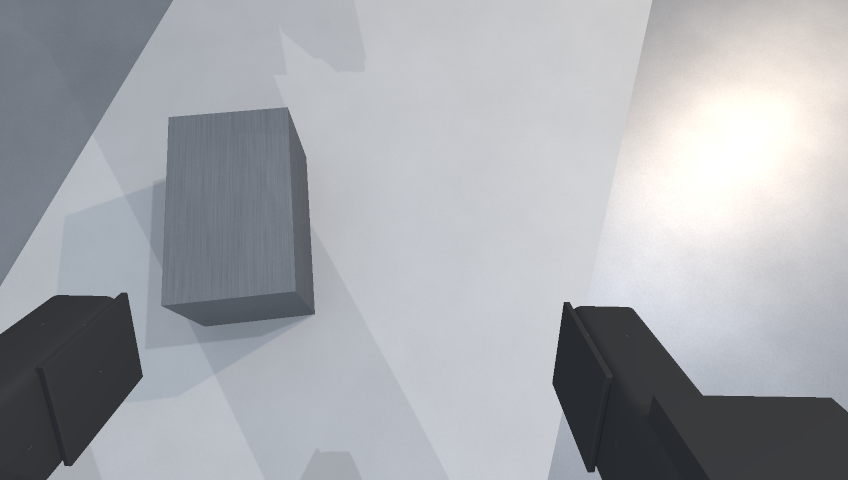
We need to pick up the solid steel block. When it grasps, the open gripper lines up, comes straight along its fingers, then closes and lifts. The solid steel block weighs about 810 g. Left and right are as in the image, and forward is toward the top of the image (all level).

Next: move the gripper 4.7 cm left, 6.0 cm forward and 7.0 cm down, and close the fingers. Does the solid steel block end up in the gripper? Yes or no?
Yes

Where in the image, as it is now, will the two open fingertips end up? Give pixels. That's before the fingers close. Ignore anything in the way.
(124, 186) and (345, 191)

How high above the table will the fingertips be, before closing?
3.8 cm
